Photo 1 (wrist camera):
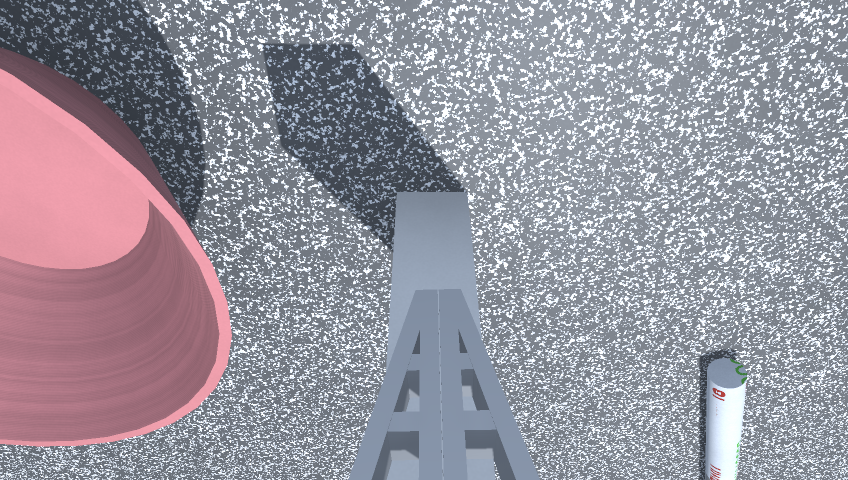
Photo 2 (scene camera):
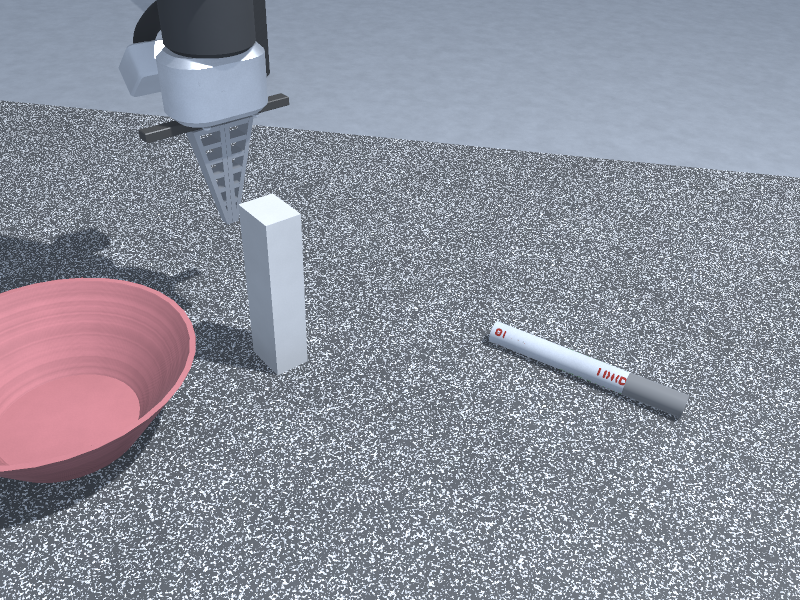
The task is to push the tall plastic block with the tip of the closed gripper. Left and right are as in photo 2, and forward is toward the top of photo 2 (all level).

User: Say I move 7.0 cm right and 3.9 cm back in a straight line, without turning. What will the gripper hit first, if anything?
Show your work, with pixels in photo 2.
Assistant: Path of the gripper's tip: (230, 220) to (327, 255)
Height above the table: 8.6 cm to 8.6 cm
After 3.5 cm, a finger hits the tall plastic block at (256, 199).
Answer: The tall plastic block
